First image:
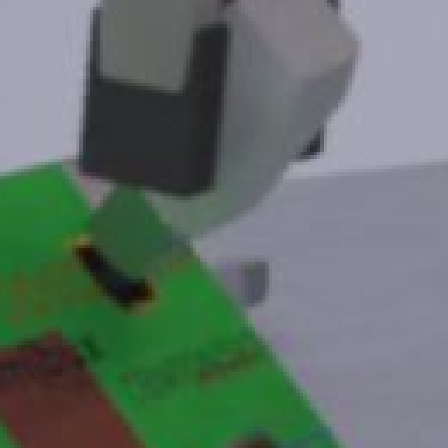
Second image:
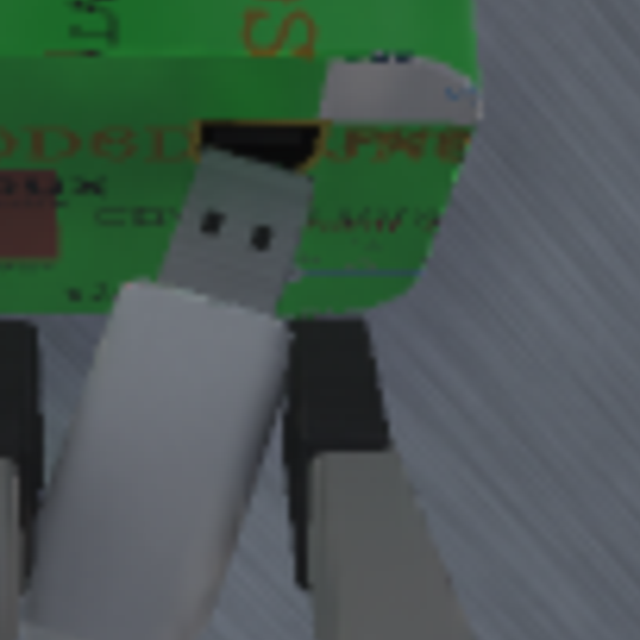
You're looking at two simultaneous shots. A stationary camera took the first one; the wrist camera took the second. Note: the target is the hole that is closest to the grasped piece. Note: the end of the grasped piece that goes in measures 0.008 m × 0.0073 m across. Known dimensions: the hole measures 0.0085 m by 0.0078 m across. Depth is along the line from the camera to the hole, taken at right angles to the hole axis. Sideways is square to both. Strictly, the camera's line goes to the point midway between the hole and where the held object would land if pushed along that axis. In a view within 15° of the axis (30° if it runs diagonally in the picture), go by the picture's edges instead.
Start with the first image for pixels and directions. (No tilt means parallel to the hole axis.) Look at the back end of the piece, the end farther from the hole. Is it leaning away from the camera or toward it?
Toward it
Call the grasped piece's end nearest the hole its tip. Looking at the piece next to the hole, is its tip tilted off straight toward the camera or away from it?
Its tip is tilted off away from the camera.
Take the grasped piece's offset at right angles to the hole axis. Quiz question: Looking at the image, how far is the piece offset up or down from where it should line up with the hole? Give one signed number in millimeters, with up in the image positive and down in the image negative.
+1.0 mm
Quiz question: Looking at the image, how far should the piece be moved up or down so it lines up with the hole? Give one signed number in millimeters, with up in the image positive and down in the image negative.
-1.0 mm
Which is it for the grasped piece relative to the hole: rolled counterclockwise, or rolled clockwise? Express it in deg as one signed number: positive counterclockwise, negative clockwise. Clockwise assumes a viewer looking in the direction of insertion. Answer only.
+2
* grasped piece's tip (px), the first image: [131, 243]
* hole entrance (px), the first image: [116, 272]
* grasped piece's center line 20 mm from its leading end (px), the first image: [221, 127]
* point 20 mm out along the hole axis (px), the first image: [247, 145]
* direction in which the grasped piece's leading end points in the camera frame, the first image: [-0.46, 0.49, 0.74]
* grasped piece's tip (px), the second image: [259, 184]
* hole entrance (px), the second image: [257, 148]
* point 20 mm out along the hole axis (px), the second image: [264, 411]
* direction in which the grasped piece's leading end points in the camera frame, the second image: [0.31, -0.86, 0.40]
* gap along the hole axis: 3.4 mm
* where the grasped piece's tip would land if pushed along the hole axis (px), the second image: [257, 142]
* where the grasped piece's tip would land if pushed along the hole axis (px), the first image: [109, 264]
